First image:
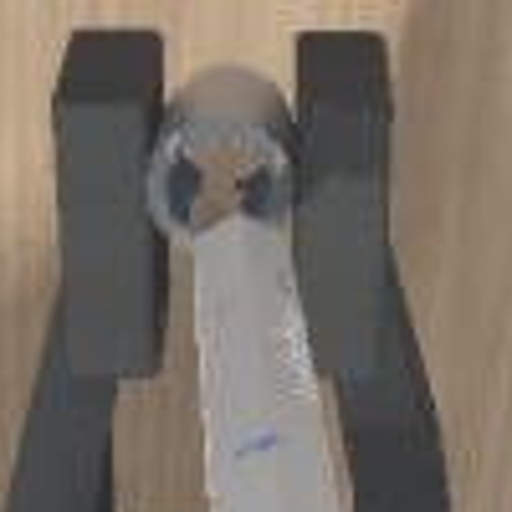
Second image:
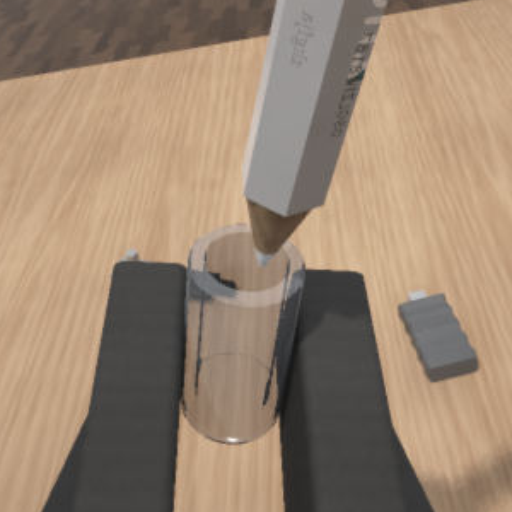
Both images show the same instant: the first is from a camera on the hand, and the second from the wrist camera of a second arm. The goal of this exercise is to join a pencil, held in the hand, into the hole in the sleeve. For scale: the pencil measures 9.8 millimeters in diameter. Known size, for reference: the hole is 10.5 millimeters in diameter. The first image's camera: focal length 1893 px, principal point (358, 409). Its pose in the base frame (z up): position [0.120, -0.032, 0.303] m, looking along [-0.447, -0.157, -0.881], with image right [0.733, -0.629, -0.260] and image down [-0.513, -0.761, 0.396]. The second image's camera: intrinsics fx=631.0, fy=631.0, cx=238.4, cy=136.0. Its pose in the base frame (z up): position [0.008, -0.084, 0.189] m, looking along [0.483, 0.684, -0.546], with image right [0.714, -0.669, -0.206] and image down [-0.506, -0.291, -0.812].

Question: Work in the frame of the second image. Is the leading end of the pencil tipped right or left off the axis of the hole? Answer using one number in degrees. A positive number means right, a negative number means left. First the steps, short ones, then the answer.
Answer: Leading end at (262, 263)
20 mm back along its center line: (298, 122)
If it were straight, that would be at (282, 114)
The difference has a component of 16.6 px right
At about 10.01 px/mm, that's 16.6 / 10.01 = 1.7 mm
Its tail end leans asin(1.7 / 20) = 5° that way, so its leading end points left
Final answer: -5

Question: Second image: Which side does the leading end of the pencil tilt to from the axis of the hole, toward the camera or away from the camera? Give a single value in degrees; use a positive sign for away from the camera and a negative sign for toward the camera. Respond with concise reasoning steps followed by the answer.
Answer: Leading end at (262, 263)
20 mm back along its center line: (298, 122)
If it were straight, that would be at (282, 114)
The difference has a component of 5.5 px toward the camera
At about 4.81 px/mm, that's 5.5 / 4.81 = 1.1 mm
Its tail end leans asin(1.1 / 20) = 3° that way, so its leading end points away from the camera
Final answer: 3

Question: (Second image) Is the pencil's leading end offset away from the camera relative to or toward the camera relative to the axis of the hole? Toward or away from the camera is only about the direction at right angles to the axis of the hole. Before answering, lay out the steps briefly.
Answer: The second image: leading end at (262, 263), hole at (247, 260)
The first image: leading end at (235, 217), hole at (219, 191)
Let g be the gap along the axis, d the offset away from the second image's camera, and s the offset to the right in the second image
s ≈ 1.8 mm
In the second image it looks -0.1 mm out along the axis: 0.75 g + 0.67 d - 0.01 s = -0.1
In the first image it looks 2.3 mm out along the axis: 0.27 g - 0.96 d - 0.01 s = 2.3
Solving: g = 1.6 mm, d = -2.0 mm
Final answer: Toward

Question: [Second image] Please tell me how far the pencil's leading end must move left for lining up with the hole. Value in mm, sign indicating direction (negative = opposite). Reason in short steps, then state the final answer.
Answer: Leading end at (262, 263), hole at (247, 260)
Gap along the axis ≈ 1.6 mm
Pushed straight in, it lands at (260, 273)
Its miss has a component of 15.1 px right
Scale that way ≈ 8.35 px/mm
Offset = 15.1 / 8.35 = 1.8 mm
Final answer: 1.8
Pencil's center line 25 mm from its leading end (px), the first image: (247, 318)
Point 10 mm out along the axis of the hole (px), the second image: (255, 193)
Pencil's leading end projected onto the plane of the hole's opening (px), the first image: (235, 213)

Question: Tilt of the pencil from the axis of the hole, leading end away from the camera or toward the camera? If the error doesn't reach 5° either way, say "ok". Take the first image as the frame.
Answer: ok

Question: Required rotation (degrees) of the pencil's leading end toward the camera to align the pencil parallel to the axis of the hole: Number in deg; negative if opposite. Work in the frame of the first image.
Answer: -3

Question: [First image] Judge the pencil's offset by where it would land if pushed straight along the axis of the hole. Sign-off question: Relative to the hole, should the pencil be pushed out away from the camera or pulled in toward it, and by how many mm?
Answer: In toward the camera, 2.0 mm
